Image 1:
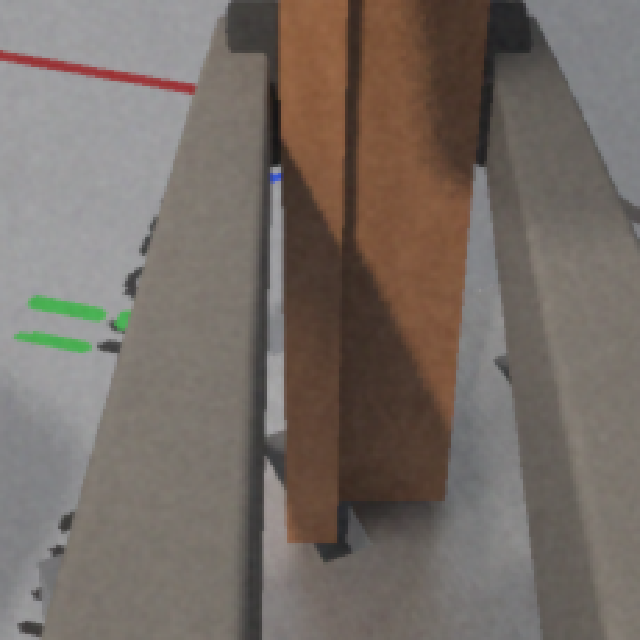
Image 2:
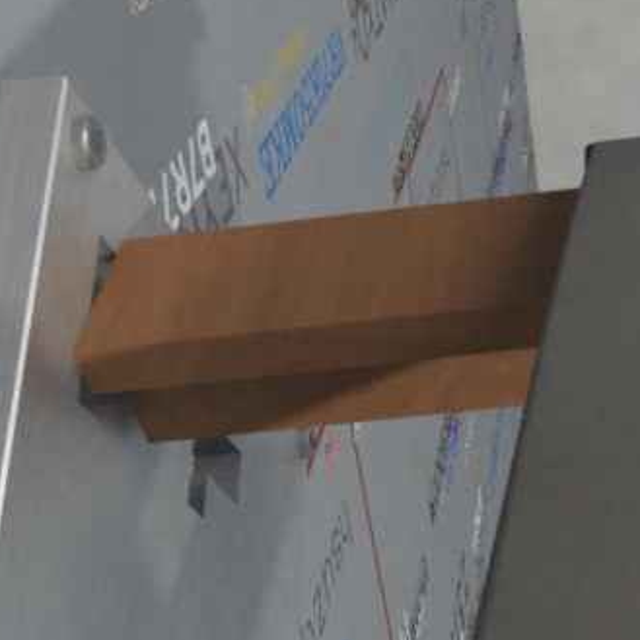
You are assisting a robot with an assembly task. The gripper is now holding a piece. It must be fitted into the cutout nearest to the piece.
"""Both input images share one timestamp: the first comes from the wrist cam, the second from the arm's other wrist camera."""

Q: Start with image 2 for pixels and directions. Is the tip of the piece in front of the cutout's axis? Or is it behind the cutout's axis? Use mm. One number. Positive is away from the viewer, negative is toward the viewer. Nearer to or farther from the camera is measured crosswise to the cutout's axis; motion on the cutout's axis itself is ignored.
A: -0.5
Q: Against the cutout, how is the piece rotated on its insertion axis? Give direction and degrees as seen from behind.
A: Clockwise 25°
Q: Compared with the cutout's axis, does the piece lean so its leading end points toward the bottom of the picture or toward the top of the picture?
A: Down
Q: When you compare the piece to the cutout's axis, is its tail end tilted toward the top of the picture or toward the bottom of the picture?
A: Up
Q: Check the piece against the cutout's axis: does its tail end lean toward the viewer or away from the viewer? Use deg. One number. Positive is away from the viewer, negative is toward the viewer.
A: -2
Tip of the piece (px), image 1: (365, 475)
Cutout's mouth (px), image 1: (361, 473)
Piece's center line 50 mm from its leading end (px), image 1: (375, 185)
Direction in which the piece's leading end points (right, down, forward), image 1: [0.00, 0.80, 0.59]
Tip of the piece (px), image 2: (128, 359)
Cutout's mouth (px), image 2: (123, 352)
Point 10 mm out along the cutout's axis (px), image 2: (207, 345)
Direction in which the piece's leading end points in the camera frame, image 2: [-0.99, 0.11, 0.08]
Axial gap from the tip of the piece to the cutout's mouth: 0.8 mm
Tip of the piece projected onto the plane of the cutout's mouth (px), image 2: (122, 359)
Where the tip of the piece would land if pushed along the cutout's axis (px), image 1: (364, 479)
